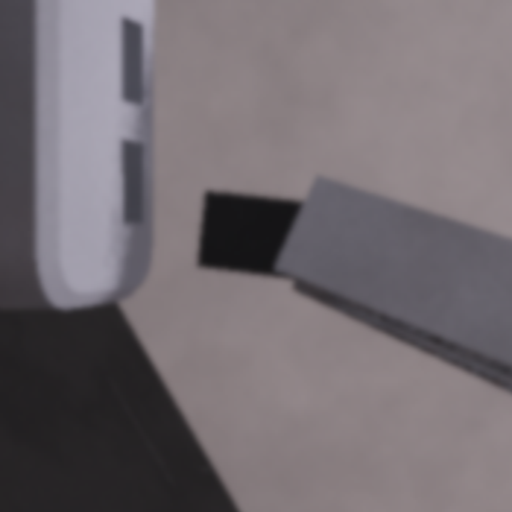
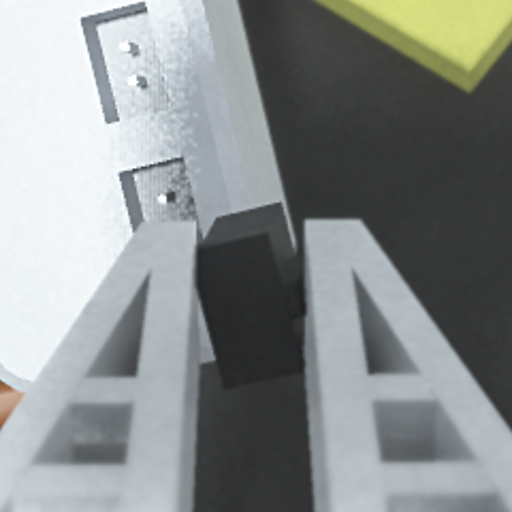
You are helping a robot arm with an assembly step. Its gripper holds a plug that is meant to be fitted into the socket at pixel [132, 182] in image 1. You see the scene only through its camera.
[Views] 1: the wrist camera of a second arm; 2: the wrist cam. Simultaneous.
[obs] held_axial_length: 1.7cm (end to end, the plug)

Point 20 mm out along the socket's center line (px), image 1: (304, 181)
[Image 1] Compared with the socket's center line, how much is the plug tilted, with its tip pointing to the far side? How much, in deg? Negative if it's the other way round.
1
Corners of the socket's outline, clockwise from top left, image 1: (122, 139), (143, 142), (143, 224), (122, 224)
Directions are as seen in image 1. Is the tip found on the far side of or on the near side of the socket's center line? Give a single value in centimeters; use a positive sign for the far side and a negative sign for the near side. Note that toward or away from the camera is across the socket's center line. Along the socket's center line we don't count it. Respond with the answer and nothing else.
0.81
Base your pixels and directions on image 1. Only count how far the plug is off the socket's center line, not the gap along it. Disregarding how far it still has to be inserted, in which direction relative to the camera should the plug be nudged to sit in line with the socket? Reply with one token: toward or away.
toward
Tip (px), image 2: (263, 261)
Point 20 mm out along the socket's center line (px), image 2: (119, 238)
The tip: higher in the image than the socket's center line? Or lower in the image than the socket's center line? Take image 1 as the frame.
Lower
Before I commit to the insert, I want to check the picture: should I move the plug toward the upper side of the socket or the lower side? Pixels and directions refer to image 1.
Move it toward the upper side in the picture.
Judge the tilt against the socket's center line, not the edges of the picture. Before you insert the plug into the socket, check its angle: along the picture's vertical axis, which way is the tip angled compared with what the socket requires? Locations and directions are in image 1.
Up
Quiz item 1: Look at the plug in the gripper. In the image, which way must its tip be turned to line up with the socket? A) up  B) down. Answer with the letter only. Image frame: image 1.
B
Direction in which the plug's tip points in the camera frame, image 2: [0.10, -0.22, 0.97]
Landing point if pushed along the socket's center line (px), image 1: (160, 228)
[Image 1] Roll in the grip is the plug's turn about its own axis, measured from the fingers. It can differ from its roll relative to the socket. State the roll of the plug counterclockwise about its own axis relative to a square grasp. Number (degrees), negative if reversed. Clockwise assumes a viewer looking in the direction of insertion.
14
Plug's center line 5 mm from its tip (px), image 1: (247, 233)
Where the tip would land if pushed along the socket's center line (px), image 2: (269, 253)
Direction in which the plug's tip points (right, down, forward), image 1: [-0.97, -0.12, 0.21]
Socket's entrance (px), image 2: (163, 217)
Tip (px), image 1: (207, 228)
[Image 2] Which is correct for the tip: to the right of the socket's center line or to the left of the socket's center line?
Right
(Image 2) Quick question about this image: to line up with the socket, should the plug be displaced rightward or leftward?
It should be displaced leftward.
